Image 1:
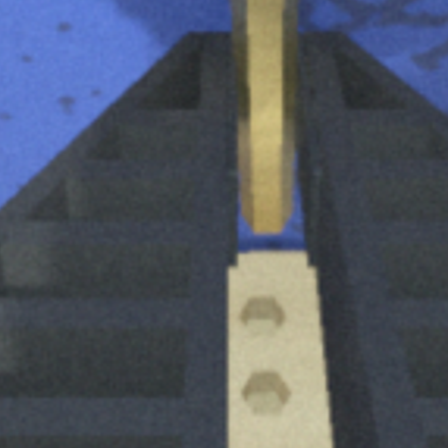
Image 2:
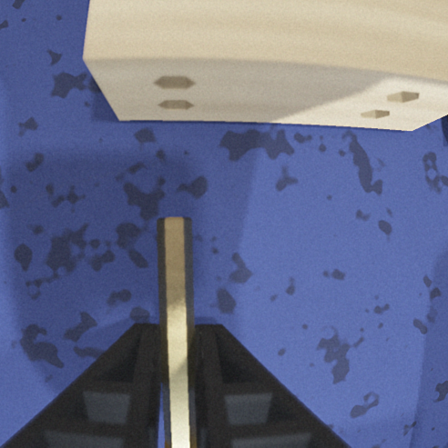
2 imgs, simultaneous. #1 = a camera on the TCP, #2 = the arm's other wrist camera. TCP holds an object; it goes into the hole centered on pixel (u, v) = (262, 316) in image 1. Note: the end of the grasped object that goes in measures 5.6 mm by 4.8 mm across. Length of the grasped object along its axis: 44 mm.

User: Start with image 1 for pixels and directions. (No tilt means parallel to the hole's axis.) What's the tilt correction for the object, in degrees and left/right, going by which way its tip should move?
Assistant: 2° left
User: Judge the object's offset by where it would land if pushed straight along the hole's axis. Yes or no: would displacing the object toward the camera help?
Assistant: Yes
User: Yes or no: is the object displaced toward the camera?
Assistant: No
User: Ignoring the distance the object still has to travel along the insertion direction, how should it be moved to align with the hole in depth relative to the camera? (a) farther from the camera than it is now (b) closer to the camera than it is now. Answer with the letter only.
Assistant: b
